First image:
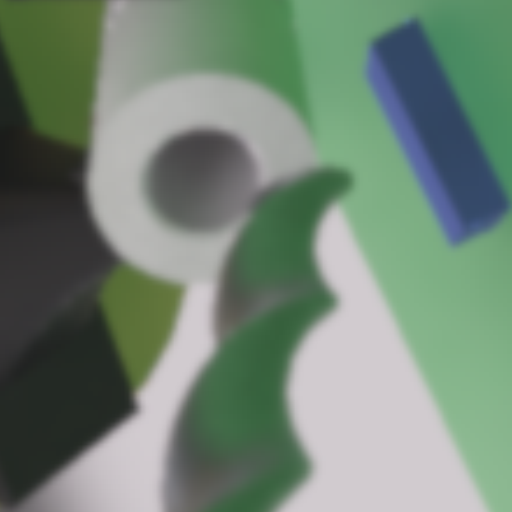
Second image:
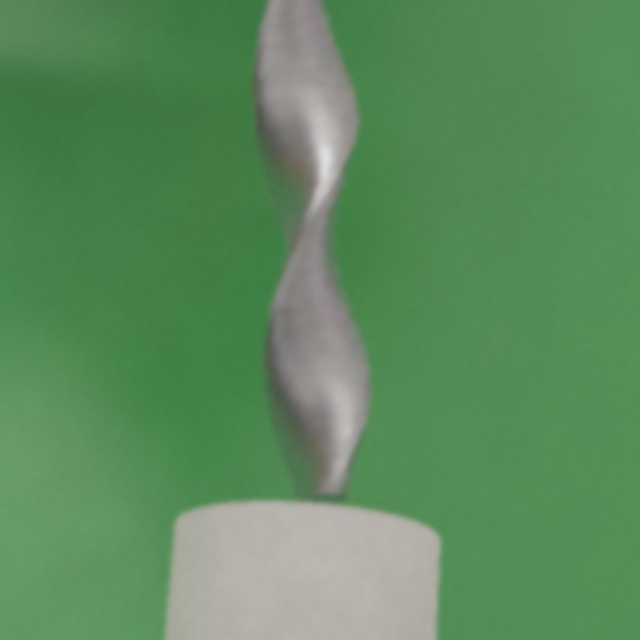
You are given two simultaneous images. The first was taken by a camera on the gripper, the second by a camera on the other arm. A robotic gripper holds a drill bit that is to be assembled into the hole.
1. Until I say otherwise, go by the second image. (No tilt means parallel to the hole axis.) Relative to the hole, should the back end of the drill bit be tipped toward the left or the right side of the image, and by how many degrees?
Toward the right side, 6 degrees
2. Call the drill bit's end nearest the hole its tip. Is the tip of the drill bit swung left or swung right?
It's swung right.
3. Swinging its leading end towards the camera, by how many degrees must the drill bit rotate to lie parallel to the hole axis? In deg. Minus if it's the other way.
+7
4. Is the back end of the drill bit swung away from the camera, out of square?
No
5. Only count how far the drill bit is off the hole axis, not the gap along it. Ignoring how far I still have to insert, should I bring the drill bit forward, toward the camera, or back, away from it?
I should bring it forward.
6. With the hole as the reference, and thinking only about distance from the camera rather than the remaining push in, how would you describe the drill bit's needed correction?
Closer to the camera
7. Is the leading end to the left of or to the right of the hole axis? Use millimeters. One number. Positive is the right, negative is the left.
+0.8
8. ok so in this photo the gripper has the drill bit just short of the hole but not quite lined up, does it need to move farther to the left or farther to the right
farther to the left
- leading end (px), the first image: (301, 194)
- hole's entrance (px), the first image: (203, 184)
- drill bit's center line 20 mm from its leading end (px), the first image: (267, 338)
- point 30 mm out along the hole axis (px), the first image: (210, 447)
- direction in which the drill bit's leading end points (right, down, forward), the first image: [0.21, -0.53, 0.82]
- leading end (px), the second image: (322, 500)
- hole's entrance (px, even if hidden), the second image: (307, 535)
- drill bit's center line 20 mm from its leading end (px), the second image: (308, 196)
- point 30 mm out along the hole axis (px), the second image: (339, 68)
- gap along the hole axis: 3.7 mm
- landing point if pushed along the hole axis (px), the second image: (318, 557)
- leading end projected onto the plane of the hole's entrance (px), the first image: (297, 168)
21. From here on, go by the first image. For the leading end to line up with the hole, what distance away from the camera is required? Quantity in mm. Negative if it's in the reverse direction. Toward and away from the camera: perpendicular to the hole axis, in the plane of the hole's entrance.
+0.4
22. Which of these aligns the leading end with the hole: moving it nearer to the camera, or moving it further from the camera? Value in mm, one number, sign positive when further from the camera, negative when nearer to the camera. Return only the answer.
+0.4
